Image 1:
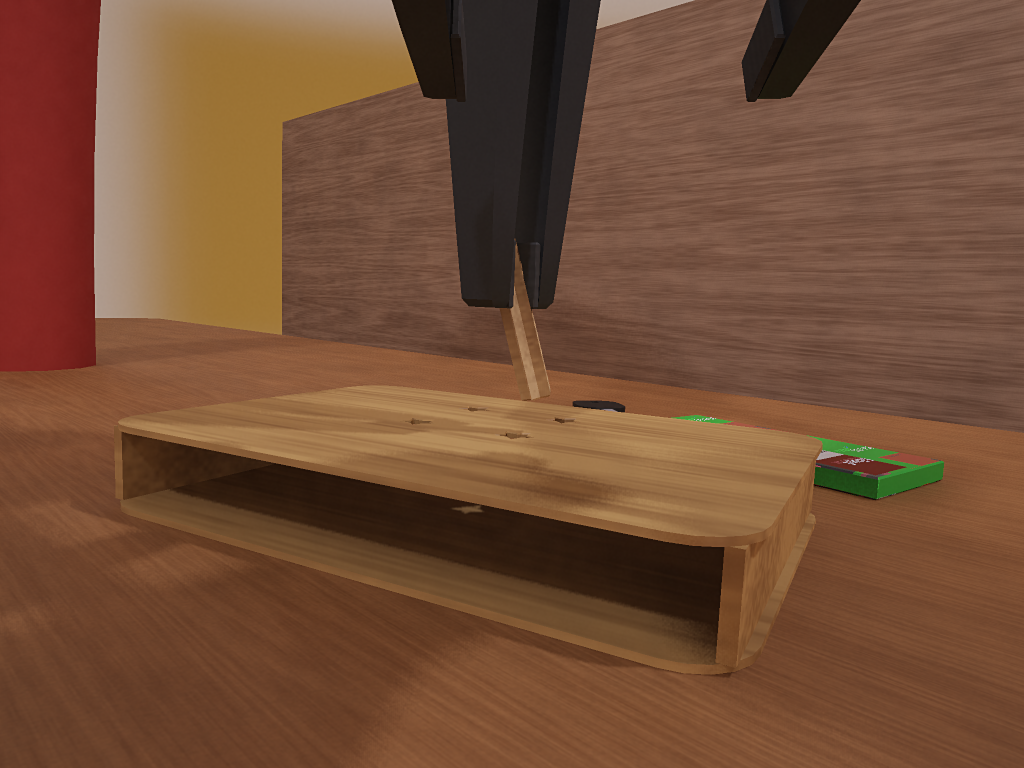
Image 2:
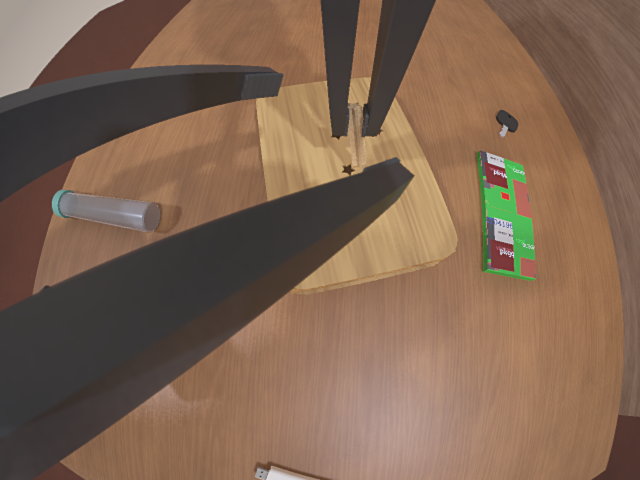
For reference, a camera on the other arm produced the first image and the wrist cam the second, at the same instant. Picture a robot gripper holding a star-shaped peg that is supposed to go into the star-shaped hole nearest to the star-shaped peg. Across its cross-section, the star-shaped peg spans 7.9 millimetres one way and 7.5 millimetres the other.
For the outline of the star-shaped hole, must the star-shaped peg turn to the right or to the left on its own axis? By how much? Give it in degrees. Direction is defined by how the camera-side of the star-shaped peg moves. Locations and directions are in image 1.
12° right
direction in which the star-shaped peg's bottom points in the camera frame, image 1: [0.23, 0.97, 0.10]
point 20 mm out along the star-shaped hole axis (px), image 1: [518, 353]

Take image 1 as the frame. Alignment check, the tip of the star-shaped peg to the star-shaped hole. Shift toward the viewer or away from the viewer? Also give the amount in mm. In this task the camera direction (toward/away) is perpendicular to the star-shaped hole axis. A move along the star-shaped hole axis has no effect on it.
2.6 mm toward

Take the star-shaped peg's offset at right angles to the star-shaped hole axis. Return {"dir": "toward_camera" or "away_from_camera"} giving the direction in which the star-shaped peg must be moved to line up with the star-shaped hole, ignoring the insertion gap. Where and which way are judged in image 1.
{"dir": "toward_camera"}
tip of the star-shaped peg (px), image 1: [538, 398]
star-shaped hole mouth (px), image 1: [515, 435]
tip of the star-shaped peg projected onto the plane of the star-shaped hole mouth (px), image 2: [357, 172]
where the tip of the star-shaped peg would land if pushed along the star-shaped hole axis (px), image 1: [536, 434]
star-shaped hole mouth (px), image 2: [348, 169]

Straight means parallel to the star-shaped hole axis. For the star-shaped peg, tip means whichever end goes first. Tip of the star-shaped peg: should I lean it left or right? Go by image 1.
Left.
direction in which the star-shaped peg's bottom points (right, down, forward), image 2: [0.16, 0.52, 0.84]
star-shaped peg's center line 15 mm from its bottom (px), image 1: [524, 338]
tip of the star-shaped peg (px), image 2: [359, 164]

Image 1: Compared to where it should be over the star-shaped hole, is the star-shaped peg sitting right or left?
right
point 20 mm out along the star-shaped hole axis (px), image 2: [351, 149]
